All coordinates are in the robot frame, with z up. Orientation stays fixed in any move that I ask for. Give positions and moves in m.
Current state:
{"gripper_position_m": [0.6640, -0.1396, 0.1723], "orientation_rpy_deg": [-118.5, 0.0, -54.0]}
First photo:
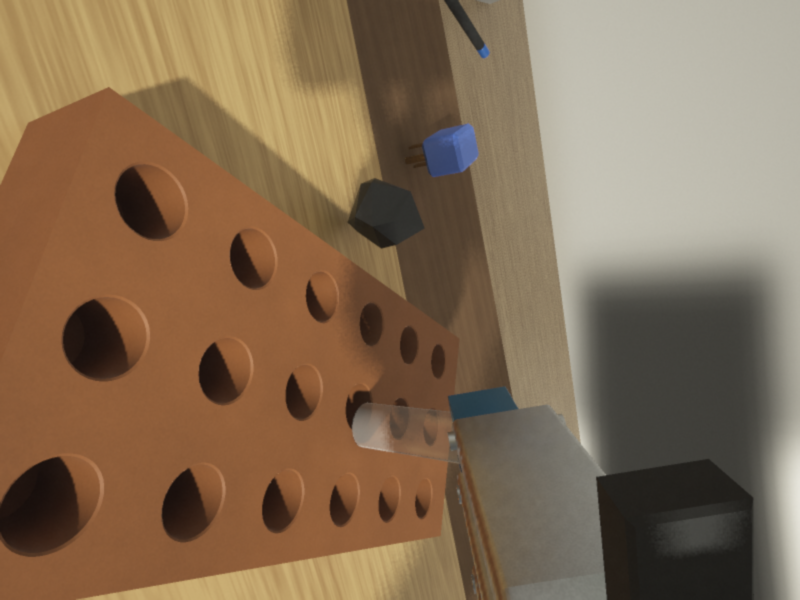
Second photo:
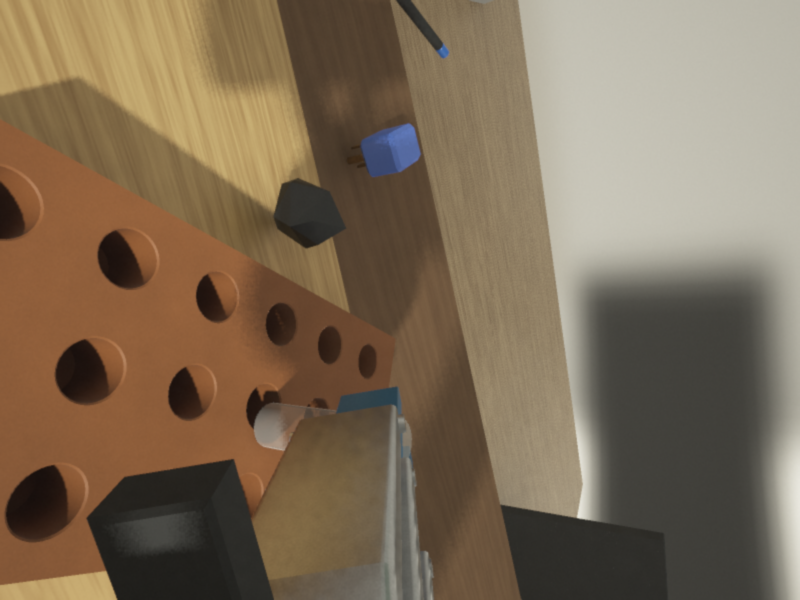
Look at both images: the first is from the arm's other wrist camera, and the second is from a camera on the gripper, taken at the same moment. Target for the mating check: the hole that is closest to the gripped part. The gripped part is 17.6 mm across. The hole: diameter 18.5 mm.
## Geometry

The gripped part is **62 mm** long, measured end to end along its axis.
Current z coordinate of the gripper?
0.1723

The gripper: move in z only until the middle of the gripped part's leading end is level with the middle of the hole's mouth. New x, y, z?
[0.6640, -0.1396, 0.1718]

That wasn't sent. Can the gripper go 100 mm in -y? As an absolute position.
[0.6640, -0.2396, 0.1723]

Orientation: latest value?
[-118.5, 0.0, -54.0]
